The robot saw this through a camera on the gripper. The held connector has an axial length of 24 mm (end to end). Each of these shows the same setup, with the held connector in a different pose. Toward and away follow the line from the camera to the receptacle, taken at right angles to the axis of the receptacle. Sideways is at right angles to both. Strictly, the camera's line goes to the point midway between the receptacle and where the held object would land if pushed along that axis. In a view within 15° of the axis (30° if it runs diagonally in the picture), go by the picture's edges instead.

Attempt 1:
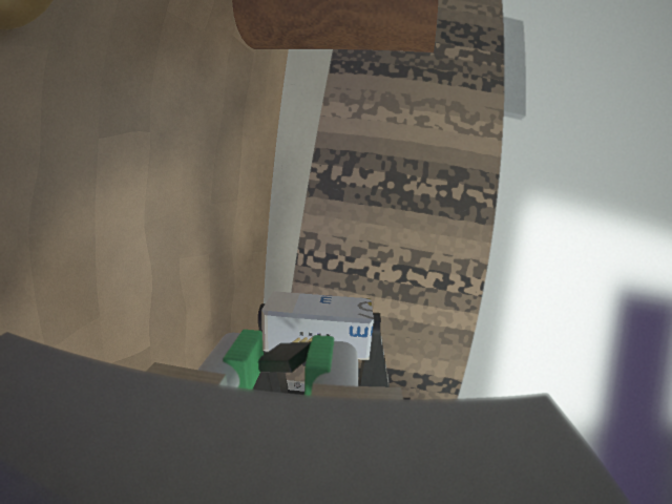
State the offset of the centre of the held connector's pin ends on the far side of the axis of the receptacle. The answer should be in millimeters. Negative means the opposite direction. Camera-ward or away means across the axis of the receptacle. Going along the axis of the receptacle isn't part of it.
-1.0

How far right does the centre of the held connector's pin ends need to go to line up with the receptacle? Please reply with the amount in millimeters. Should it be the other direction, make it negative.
1.3

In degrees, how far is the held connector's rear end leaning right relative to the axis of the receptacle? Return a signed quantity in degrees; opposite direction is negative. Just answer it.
-24.6

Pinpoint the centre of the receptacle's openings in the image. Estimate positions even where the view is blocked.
[314, 334]

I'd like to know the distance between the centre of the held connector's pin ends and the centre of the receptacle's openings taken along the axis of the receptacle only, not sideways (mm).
5.1 mm

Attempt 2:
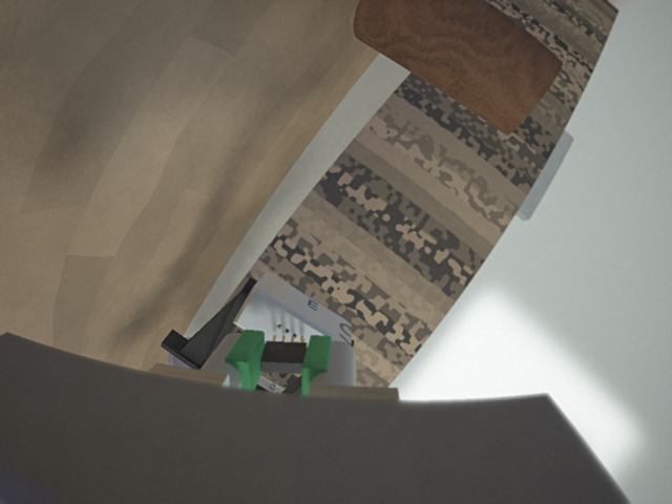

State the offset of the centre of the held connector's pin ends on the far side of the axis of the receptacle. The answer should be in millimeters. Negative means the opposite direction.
1.6

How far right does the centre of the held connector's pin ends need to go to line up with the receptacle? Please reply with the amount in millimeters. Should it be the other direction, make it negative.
0.3

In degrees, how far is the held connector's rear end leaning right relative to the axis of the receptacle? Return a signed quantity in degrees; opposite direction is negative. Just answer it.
5.0

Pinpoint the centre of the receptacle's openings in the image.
[290, 333]

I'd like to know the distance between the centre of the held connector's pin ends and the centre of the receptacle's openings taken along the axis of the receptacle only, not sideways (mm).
0.7 mm

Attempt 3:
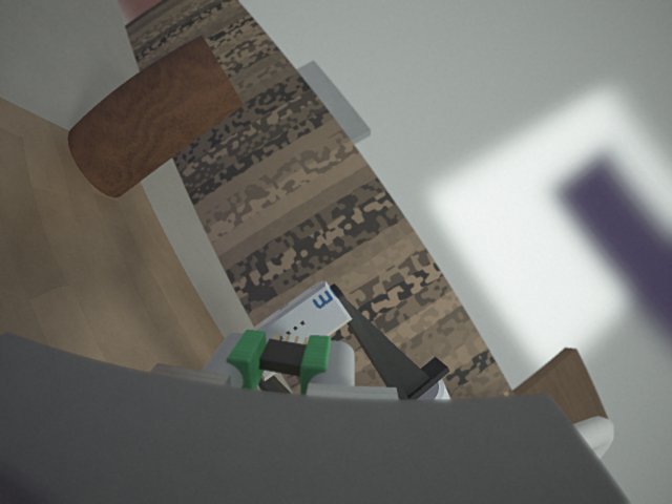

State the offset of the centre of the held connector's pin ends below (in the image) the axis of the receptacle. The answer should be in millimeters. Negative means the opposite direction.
1.9

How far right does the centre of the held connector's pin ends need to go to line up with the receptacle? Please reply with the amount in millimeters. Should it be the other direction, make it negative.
-0.3

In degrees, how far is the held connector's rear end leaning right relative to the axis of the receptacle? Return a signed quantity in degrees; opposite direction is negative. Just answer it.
-12.4

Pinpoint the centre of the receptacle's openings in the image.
[291, 330]

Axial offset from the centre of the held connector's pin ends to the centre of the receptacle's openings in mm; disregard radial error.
Unclear when looking along the axis: about 0 to 15 mm. A side view would settle it.

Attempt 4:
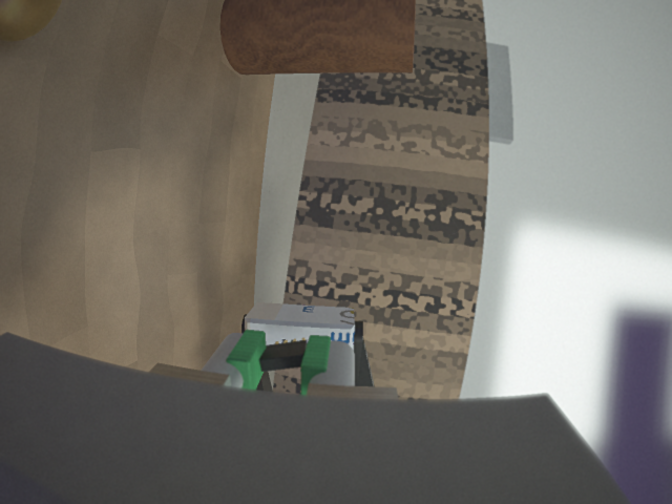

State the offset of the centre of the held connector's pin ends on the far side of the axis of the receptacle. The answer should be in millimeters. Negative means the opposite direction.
-1.1

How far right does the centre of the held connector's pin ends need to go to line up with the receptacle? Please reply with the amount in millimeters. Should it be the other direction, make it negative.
2.4

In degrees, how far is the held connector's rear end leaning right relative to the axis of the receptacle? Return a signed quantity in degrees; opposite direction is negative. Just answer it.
0.1

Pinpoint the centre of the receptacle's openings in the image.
[296, 341]

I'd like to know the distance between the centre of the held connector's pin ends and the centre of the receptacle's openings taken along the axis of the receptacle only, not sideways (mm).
3.1 mm
